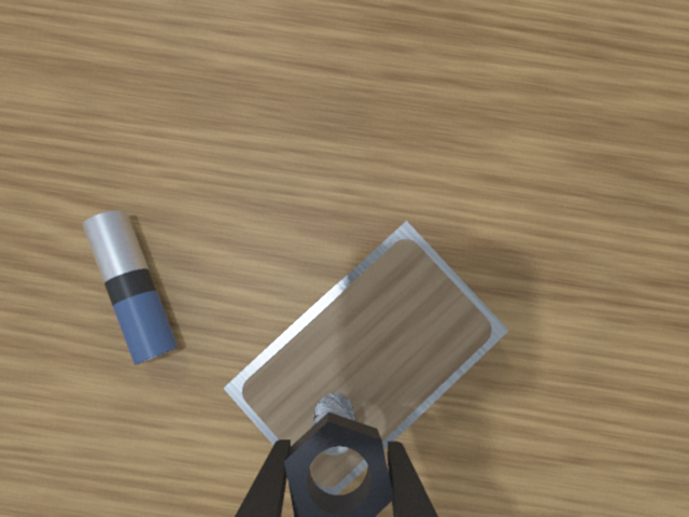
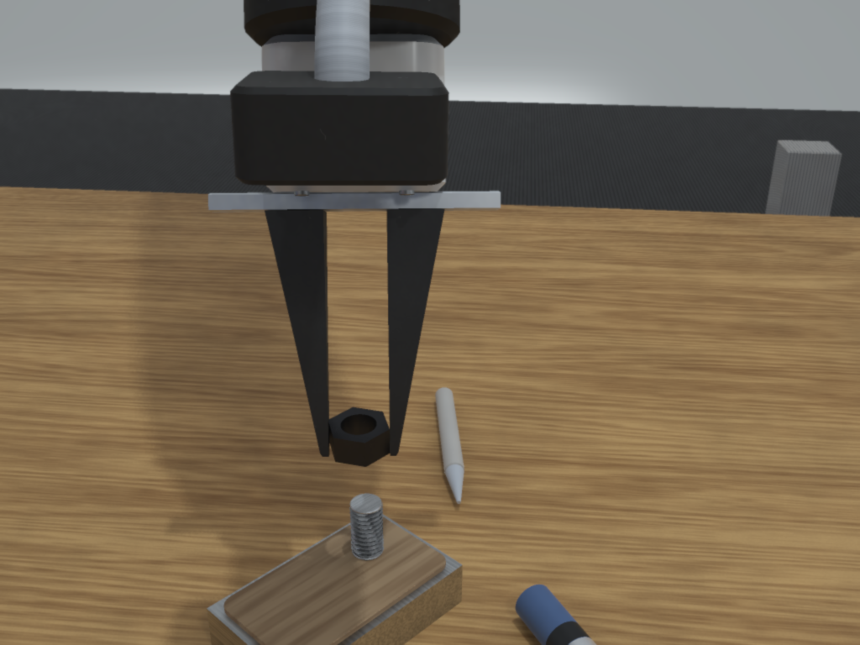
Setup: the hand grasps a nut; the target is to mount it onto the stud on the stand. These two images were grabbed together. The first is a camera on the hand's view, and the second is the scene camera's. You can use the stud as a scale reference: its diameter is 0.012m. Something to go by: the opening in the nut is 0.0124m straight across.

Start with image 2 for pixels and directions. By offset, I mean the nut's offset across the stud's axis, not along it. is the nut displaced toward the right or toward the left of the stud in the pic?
toward the left
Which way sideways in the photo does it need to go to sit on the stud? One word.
right
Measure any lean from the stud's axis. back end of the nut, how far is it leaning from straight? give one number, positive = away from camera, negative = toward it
-2°
